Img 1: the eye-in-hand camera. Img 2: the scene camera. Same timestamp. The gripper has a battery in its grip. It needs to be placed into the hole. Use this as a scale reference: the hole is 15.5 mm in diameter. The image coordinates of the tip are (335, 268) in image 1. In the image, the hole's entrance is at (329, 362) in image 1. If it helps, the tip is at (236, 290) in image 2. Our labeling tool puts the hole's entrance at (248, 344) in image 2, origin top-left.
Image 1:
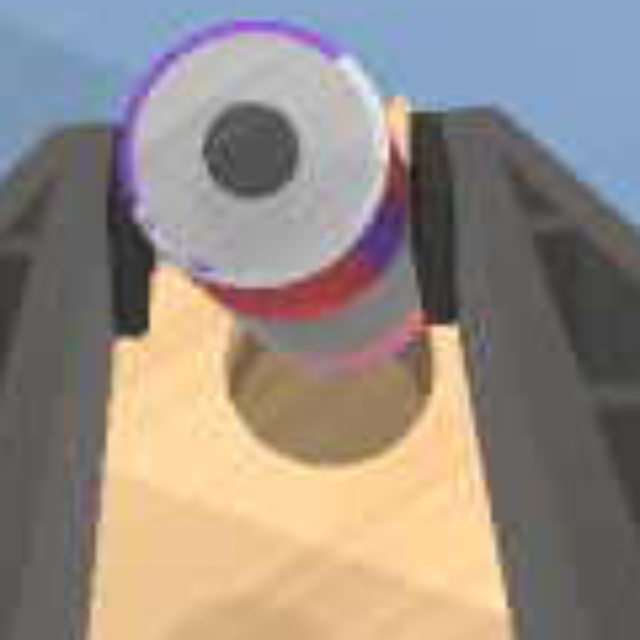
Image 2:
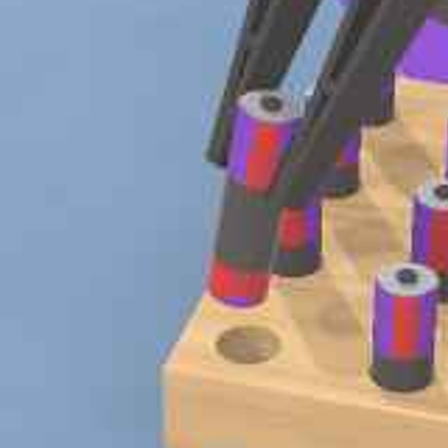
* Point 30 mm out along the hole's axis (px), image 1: (331, 267)
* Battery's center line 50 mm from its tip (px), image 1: (253, 152)
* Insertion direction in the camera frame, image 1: [-0.04, 0.23, 0.97]
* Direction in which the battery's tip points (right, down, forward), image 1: [0.06, 0.12, 0.99]
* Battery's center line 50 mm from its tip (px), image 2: (270, 106)
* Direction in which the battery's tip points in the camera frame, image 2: [-0.14, 0.84, 0.53]
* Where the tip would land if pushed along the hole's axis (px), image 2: (236, 348)
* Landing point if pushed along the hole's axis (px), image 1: (334, 320)
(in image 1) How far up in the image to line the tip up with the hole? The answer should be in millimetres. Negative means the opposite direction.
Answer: -3.2
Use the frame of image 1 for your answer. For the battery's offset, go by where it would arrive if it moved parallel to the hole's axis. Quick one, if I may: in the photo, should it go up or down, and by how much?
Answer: Down, 3.2 mm
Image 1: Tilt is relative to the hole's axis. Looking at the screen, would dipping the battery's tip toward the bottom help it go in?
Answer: Yes
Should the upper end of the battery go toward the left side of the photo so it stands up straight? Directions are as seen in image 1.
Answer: No
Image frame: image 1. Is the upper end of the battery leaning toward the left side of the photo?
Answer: Yes
